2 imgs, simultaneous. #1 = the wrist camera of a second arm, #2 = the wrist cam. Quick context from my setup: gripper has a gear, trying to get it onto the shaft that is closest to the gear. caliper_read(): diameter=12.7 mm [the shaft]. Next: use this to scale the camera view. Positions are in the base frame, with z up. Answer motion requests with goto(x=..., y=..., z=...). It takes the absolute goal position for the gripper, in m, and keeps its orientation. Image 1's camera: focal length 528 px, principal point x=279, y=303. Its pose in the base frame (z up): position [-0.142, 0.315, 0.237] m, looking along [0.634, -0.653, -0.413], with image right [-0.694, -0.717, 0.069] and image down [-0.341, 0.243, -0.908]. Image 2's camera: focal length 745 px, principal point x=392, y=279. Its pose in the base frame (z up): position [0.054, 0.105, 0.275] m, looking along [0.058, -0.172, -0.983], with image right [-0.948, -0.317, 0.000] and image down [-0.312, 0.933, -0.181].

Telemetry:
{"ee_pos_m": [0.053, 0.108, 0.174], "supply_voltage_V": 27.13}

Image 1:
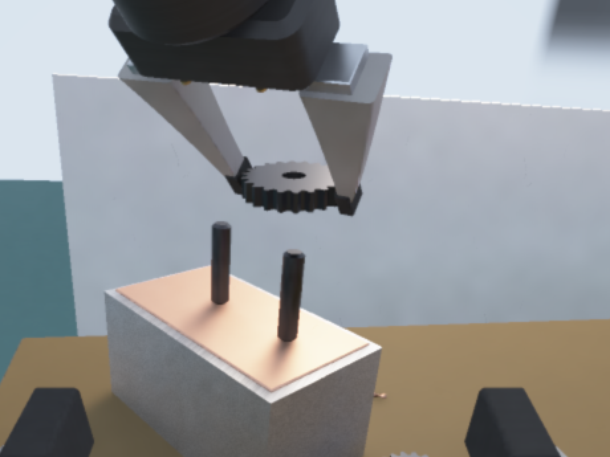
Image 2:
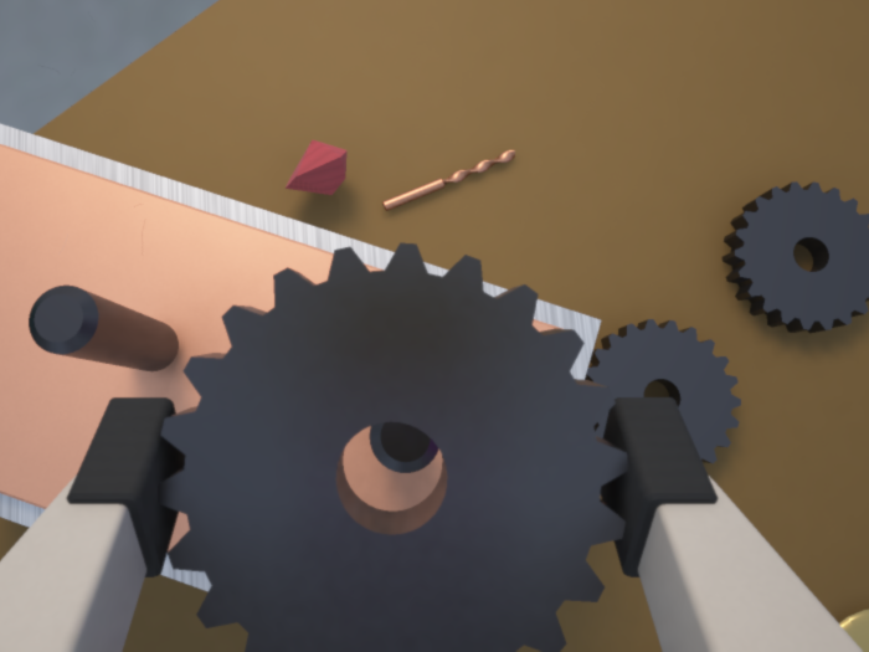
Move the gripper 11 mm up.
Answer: goto(x=0.053, y=0.108, z=0.185)
